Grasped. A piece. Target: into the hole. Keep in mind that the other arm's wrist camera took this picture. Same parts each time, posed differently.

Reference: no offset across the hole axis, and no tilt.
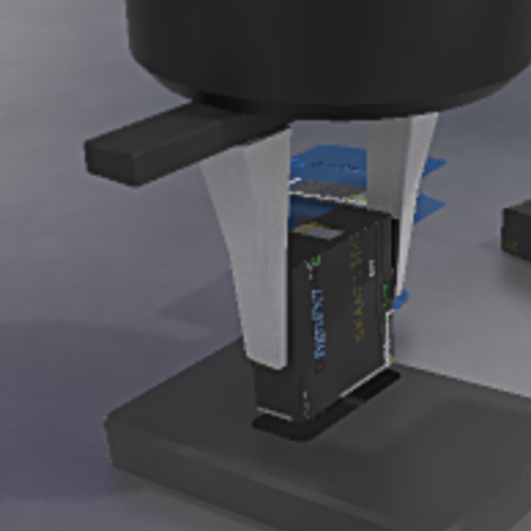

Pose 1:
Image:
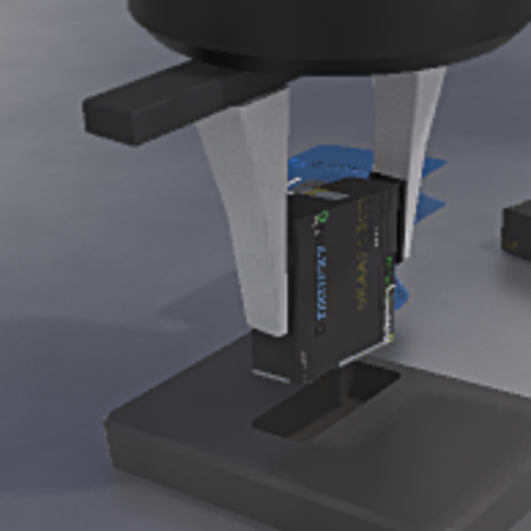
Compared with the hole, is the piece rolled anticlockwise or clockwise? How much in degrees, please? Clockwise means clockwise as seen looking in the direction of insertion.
0°
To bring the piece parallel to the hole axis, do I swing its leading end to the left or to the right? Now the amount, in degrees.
Right, 3°
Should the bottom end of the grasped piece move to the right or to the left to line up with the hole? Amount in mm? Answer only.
0 mm
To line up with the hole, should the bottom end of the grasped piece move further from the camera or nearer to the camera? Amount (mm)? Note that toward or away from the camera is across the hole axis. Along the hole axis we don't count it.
0 mm
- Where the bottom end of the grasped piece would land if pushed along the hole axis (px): (327, 398)

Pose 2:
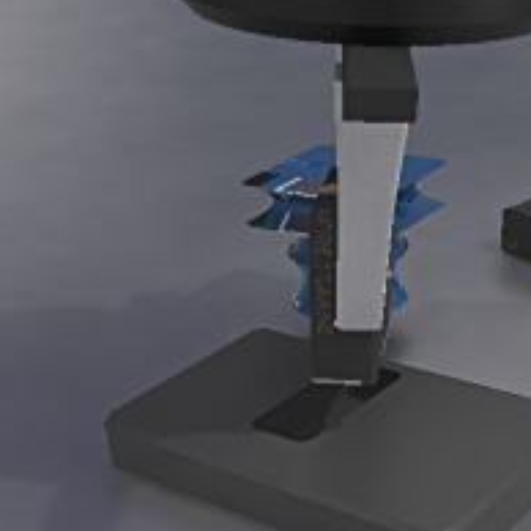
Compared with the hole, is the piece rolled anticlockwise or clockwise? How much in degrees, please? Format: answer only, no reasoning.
Anticlockwise, 29°
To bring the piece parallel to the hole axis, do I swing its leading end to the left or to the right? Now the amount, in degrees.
Right, 2°
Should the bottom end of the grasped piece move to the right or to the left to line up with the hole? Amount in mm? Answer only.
Left, 7 mm
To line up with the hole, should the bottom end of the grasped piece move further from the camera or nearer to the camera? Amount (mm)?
0 mm
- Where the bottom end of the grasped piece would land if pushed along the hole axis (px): (355, 397)

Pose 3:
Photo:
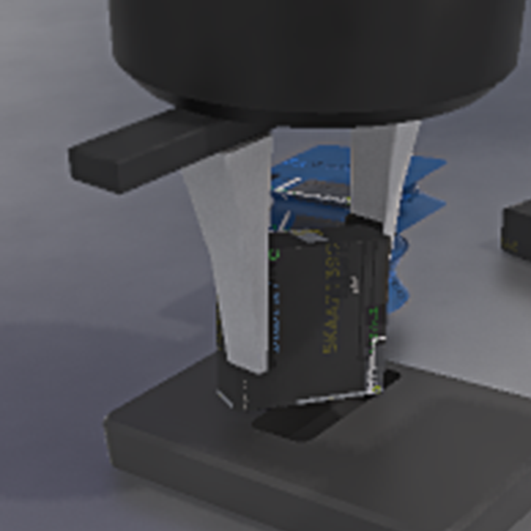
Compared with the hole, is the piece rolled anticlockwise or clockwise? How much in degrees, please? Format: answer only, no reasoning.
Clockwise, 28°
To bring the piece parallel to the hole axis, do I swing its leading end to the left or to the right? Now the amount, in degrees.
Right, 5°
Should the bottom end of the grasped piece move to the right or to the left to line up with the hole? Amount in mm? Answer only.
Right, 7 mm
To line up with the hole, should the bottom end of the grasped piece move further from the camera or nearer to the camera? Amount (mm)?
Further, 2 mm
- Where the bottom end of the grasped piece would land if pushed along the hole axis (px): (301, 404)

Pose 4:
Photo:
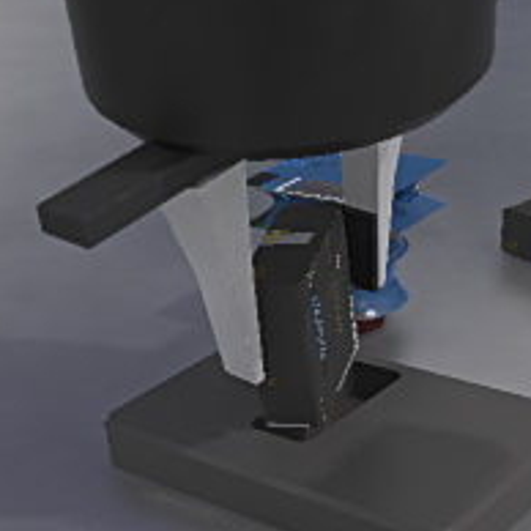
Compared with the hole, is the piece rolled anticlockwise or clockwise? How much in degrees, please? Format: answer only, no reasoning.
Anticlockwise, 22°
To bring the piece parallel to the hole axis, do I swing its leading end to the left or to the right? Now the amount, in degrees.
Left, 4°
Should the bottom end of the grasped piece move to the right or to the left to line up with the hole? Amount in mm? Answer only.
Right, 3 mm
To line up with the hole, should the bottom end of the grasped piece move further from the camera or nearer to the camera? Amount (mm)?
Nearer, 3 mm
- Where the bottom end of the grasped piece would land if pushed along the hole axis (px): (314, 395)

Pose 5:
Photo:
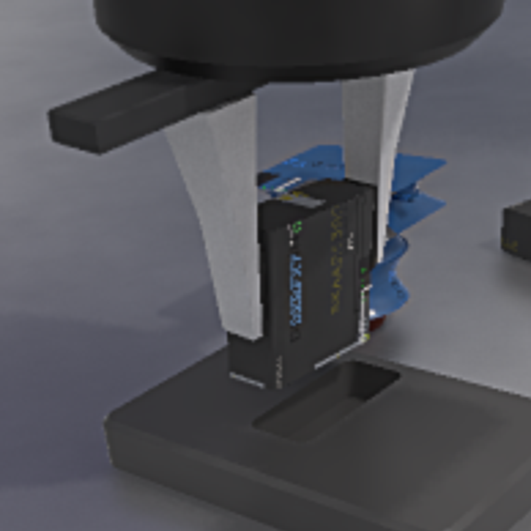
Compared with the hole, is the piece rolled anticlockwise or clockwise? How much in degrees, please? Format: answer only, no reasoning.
0°
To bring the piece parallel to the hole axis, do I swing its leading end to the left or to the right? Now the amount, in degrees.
Right, 4°
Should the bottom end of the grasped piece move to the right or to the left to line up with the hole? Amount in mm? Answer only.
Right, 6 mm
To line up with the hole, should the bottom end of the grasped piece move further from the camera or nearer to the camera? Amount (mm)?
Nearer, 4 mm
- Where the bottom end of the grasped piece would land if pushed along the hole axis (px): (303, 392)

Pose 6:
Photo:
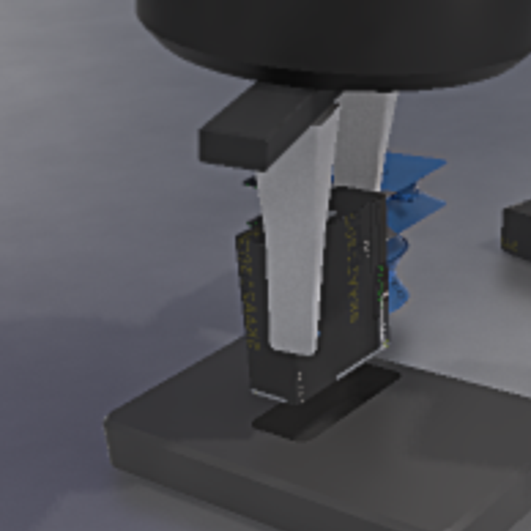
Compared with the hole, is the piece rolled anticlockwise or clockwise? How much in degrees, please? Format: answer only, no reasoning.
0°
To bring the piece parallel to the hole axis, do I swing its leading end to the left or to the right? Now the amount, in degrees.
0°
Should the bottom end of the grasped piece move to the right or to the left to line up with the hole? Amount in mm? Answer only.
Right, 1 mm
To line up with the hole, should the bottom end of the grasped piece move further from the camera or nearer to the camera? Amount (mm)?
0 mm
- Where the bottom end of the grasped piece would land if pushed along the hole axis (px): (324, 398)

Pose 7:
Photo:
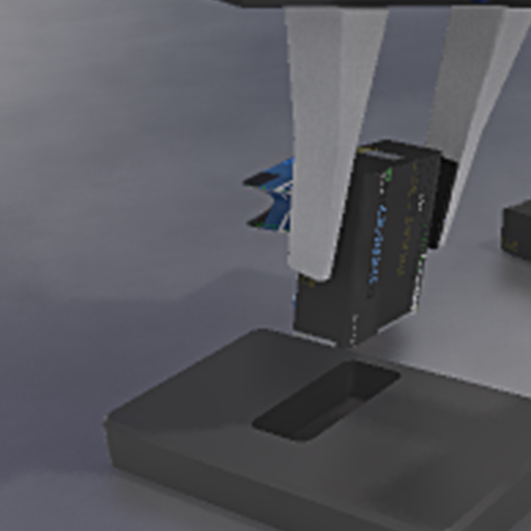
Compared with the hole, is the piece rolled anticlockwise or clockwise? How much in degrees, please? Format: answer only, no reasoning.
Anticlockwise, 9°
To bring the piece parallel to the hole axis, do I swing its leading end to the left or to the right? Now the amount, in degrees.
Right, 10°
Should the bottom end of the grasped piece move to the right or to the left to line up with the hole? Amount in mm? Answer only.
Left, 8 mm
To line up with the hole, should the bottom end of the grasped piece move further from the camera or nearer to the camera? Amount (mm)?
Further, 3 mm
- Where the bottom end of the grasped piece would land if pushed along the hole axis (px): (360, 401)
